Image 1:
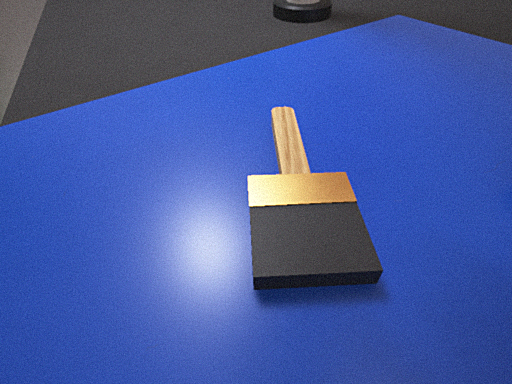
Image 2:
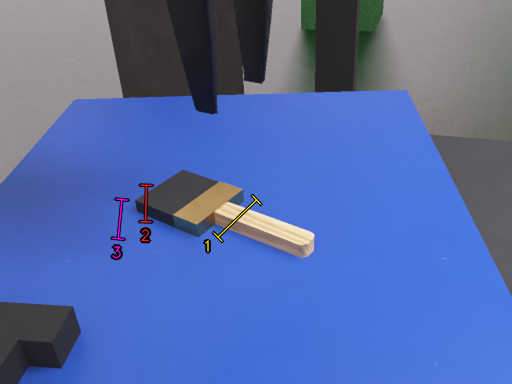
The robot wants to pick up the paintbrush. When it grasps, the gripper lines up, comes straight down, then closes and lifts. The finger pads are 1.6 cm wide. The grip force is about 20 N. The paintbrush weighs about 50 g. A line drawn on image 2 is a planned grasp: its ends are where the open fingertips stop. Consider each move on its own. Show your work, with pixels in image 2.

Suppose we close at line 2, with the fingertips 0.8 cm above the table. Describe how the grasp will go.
Open fingertips: [146, 185] and [145, 221]
Way in: clear.
The fingers overlap it by 0.4 cm from their tips.
They meet a corner or a slope.
That's too steep for friction to hold.
Answer: It slips out as the fingers close.

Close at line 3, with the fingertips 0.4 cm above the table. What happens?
Open fingertips: [121, 199] and [118, 238]
Way in: clear.
Between the pads: nothing. They close 0.5 cm to the side of it.
Answer: The fingers miss it, and close on air.
